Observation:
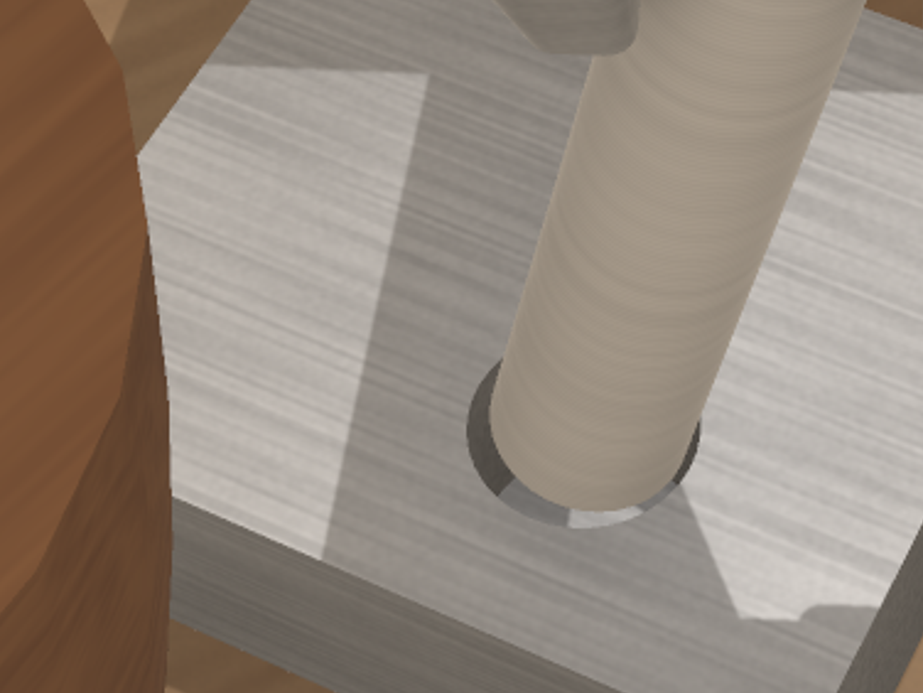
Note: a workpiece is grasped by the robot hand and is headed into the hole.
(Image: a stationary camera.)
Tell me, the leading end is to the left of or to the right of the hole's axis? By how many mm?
0 mm
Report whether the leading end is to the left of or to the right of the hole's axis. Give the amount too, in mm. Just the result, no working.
0 mm
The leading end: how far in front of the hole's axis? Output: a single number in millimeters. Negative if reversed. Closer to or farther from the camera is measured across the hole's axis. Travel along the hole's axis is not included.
5
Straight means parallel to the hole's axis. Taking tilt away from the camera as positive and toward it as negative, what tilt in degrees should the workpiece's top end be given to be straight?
+3°
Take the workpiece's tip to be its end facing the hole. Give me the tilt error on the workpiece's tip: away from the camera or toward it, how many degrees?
Away from the camera, 3°
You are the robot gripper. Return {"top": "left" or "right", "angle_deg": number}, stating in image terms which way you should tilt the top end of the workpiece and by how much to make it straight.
{"top": "left", "angle_deg": 11}
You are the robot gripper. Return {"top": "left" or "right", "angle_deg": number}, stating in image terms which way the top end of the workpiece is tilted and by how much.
{"top": "right", "angle_deg": 11}
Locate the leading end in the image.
(589, 421)
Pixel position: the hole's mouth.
(583, 426)
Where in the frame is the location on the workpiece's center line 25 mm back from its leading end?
(650, 248)
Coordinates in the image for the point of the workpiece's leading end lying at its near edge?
(593, 511)
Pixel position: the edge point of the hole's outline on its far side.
(578, 328)
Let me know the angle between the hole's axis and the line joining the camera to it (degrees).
32
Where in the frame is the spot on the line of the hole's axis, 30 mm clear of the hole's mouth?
(570, 203)
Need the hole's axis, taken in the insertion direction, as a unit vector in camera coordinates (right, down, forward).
[0.01, 0.62, 0.78]
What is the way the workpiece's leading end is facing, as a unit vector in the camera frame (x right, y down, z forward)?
[-0.19, 0.58, 0.79]
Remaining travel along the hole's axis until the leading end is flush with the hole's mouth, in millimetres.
8 mm
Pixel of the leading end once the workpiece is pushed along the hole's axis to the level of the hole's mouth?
(592, 480)
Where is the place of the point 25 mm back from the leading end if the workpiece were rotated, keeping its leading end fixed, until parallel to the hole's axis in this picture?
(579, 231)
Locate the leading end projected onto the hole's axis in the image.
(580, 367)
